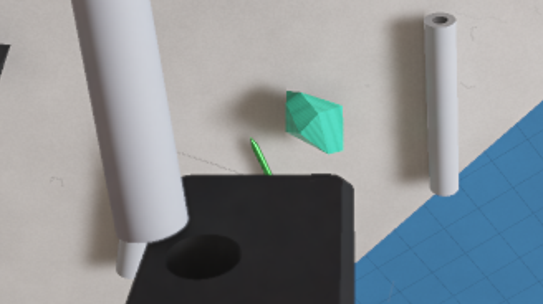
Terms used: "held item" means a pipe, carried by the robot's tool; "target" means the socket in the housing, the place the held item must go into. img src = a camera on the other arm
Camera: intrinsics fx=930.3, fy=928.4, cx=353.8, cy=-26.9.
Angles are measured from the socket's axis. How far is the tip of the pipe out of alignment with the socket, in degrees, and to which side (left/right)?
5 degrees, right

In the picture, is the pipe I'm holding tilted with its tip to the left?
No

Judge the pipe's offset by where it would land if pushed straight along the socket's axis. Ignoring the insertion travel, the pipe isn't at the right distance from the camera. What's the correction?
Bring it closer to the camera.

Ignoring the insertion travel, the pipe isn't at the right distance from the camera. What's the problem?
It's too far from the camera.

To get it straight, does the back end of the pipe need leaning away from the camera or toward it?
Toward the camera

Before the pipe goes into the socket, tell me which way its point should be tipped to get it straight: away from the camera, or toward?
Away

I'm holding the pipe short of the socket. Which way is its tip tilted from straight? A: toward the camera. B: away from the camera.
A

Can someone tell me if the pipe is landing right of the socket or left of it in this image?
It's landing left of it.
